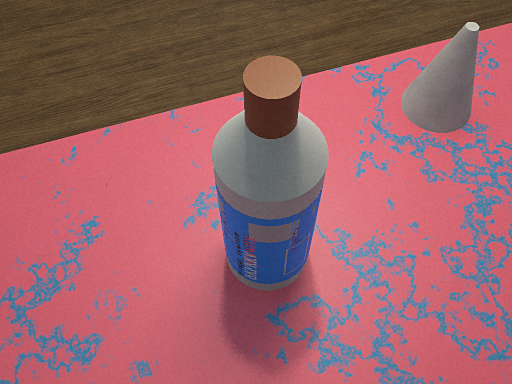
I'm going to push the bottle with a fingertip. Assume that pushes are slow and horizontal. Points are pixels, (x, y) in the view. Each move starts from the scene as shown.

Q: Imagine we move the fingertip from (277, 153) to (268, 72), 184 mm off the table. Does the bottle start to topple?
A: Yes.

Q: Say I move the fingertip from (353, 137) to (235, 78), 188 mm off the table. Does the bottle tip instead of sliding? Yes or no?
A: Yes
